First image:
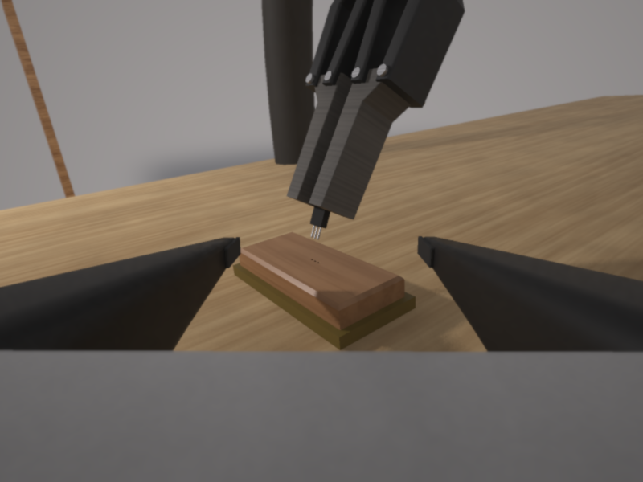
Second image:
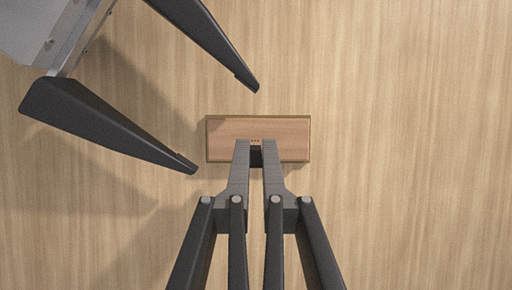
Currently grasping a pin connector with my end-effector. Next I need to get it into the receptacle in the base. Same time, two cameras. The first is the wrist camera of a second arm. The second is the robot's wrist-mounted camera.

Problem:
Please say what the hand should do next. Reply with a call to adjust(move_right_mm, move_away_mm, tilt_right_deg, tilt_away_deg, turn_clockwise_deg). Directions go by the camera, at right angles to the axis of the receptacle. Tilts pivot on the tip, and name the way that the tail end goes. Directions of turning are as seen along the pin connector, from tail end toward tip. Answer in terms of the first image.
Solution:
adjust(-0.8, -0.6, -20, -15, 0)
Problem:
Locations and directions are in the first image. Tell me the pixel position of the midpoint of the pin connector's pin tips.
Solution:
(314, 238)
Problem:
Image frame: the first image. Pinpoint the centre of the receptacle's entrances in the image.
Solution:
(315, 261)
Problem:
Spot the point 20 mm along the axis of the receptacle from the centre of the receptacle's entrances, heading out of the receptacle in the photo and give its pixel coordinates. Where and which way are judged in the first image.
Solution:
(311, 222)
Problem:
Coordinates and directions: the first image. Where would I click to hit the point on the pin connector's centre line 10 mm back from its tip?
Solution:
(320, 217)
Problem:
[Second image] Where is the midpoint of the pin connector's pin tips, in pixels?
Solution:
(255, 142)
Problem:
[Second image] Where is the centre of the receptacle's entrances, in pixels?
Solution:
(254, 140)
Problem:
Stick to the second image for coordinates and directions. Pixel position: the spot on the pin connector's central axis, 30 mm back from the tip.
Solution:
(256, 164)
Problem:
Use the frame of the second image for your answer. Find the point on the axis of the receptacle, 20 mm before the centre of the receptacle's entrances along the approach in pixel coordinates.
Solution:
(255, 142)
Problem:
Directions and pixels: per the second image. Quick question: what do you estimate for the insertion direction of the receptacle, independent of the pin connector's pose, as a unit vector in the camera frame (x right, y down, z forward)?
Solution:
[-0.01, -0.08, 1.00]
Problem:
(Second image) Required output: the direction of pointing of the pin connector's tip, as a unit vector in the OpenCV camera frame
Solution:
[-0.03, -0.49, 0.87]
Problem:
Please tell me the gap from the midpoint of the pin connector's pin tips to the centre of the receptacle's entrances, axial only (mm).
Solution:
11.5 mm
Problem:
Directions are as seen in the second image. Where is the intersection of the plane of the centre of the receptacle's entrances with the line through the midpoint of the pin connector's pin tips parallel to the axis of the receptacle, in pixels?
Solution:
(255, 142)
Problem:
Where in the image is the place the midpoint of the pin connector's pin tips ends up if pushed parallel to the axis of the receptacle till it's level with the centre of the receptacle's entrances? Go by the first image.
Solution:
(316, 260)
